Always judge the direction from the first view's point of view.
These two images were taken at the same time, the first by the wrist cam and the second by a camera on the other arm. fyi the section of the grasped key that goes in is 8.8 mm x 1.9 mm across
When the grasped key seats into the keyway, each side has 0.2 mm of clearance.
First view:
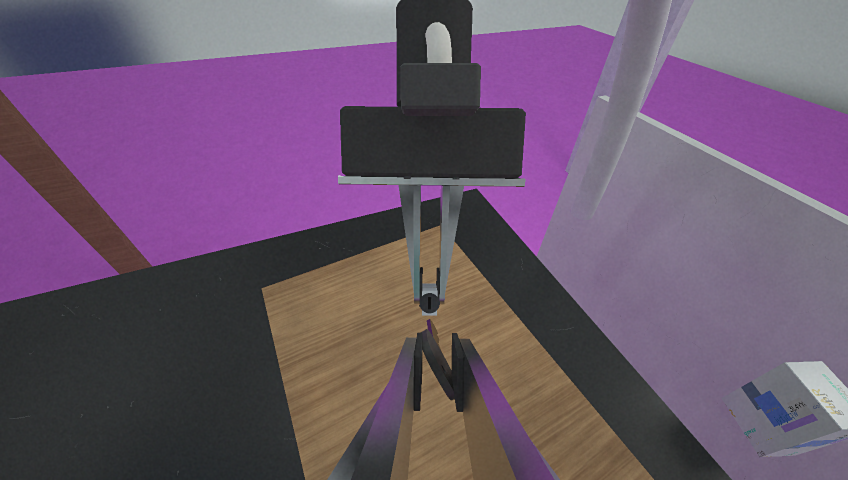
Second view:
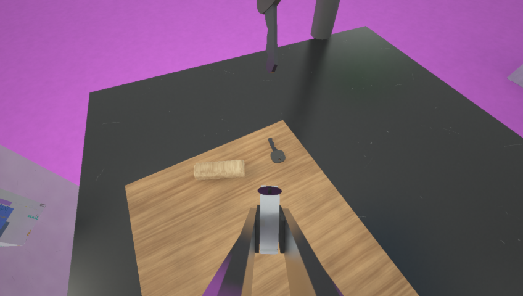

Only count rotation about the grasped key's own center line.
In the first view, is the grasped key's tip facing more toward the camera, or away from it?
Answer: away
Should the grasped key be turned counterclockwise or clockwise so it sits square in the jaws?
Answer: clockwise
